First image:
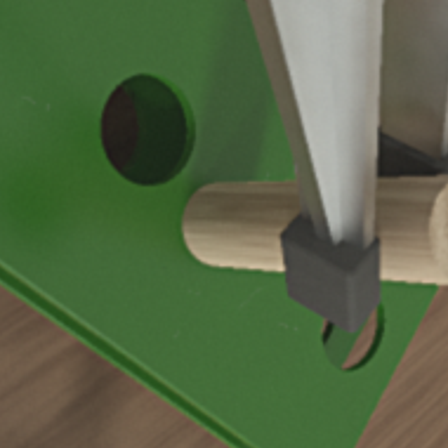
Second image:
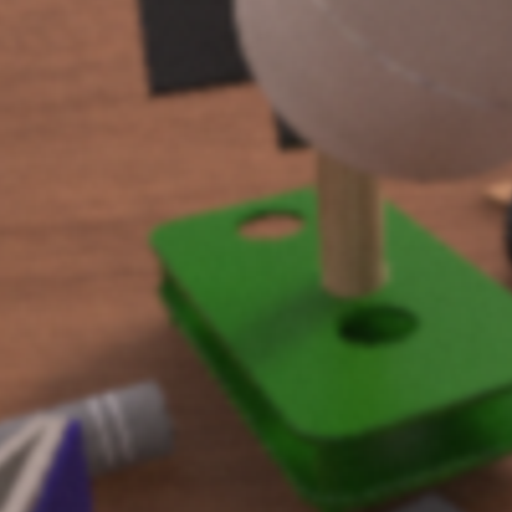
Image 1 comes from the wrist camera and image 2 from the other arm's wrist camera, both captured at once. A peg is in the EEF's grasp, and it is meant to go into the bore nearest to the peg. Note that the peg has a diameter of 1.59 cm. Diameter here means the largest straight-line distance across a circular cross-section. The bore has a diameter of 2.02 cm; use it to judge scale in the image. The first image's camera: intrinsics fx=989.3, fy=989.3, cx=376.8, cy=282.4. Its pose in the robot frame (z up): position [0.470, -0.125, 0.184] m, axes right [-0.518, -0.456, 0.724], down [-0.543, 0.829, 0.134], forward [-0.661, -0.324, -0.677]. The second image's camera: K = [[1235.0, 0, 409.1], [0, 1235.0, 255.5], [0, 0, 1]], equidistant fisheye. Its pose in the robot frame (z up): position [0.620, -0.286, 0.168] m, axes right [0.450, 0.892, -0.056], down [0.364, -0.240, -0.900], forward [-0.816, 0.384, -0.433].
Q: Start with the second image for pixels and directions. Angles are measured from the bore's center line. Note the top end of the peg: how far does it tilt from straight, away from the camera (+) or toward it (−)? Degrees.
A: -6°

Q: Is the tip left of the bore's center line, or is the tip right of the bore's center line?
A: Left

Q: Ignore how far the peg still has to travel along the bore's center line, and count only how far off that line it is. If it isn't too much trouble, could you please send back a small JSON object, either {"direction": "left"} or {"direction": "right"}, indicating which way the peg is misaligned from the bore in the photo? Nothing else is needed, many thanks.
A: {"direction": "left"}

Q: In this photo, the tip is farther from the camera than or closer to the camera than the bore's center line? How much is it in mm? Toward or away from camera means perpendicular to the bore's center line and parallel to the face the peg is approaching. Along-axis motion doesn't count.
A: 22.6 mm farther

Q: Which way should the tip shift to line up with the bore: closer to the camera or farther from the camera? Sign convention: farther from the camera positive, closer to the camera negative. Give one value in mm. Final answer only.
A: -22.6

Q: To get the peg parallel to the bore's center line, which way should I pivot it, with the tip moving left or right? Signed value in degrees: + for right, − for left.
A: +2
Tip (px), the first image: (218, 224)
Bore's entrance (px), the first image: (149, 130)
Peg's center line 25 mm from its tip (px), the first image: (297, 226)
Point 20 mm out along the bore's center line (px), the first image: (218, 133)
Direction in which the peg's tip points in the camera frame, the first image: [-0.67, -0.06, 0.74]
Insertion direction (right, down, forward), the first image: [-0.72, -0.13, 0.68]
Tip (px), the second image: (354, 279)
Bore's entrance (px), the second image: (376, 325)
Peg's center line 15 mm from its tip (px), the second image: (351, 227)
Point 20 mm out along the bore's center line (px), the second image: (370, 247)
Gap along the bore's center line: 1.1 mm
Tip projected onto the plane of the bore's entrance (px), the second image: (354, 283)
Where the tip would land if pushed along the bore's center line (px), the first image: (215, 223)
